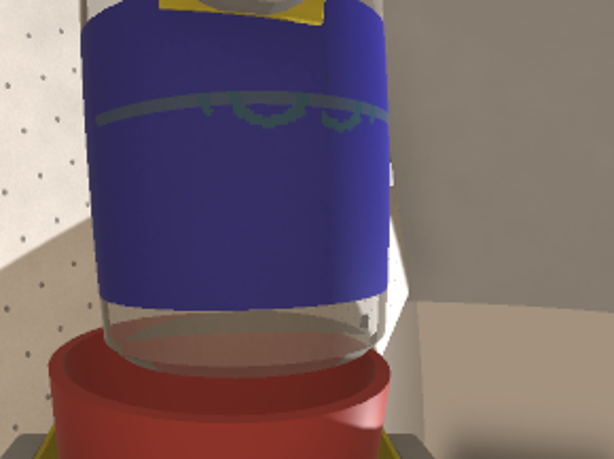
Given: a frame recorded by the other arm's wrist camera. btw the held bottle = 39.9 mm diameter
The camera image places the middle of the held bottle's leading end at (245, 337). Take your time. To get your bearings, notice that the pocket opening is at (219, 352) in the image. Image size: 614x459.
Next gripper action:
Tilt the held bottle's back end 4° right, pivoting on its leading end. Move the held bottle 3.5 mm left and 3.3 mm toward the camera. Then guide it straight in.
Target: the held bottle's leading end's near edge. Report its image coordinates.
(246, 377)
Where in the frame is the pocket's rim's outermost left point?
(69, 350)
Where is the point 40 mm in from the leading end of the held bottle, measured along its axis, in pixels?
(233, 58)
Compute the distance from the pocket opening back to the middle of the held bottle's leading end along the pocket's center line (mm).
1.4 mm
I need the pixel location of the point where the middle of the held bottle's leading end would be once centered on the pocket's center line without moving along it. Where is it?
(220, 342)
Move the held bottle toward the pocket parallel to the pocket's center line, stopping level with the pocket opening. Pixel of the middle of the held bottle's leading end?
(244, 346)
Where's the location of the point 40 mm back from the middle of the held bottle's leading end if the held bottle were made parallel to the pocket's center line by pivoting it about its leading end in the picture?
(253, 57)
